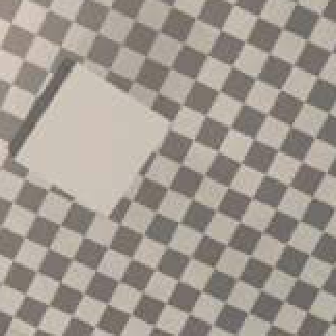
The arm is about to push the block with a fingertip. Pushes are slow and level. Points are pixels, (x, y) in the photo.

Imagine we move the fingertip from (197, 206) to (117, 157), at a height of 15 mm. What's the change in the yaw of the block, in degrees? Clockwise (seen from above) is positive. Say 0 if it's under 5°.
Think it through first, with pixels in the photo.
In the photo, it goes mostly left.
The center of mass is at (85, 135).
The push's line passes through the center of mass.
Pushing left, through the center of mass, slides it with almost no turn.
Answer: 0
